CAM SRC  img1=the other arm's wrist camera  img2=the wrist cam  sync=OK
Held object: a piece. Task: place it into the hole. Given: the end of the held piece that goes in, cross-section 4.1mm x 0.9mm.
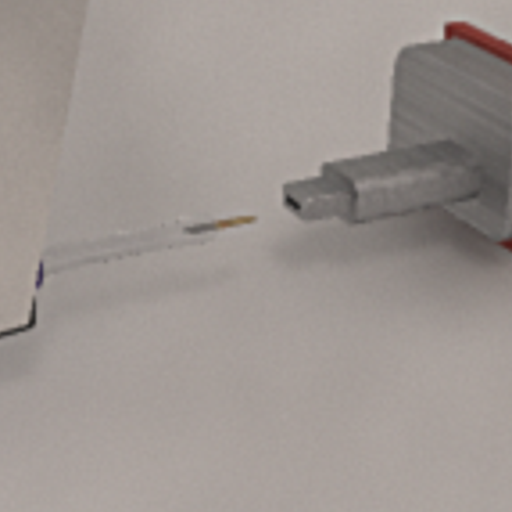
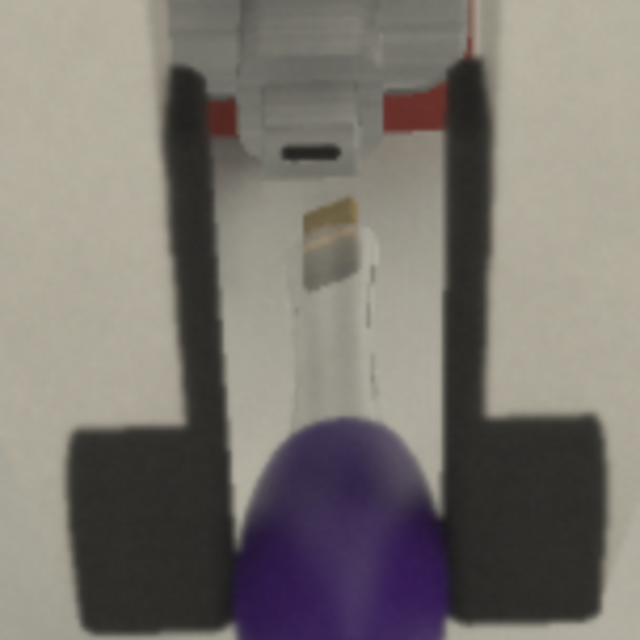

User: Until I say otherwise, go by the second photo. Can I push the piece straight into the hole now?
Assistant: No. Turn the piece 20.4 degrees clockwise, as seen from its rear end. Shift the piece 1 mm left. Then guide it straight in.
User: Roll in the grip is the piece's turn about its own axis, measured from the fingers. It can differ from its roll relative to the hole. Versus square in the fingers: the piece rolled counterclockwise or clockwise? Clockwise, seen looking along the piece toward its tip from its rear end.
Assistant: counterclockwise
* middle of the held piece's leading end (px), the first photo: (249, 218)
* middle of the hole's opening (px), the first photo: (292, 203)
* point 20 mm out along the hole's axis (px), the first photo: (183, 225)
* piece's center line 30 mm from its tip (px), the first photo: (74, 255)
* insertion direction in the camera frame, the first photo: [0.84, -0.09, 0.54]
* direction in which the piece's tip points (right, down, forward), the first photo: [0.84, -0.09, 0.54]
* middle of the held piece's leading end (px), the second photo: (329, 209)
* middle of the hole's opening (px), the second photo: (311, 153)
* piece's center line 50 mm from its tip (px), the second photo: (340, 598)
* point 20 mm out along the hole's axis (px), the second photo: (312, 275)
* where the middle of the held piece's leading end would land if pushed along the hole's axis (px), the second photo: (328, 159)
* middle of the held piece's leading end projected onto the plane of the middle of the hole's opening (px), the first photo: (296, 208)
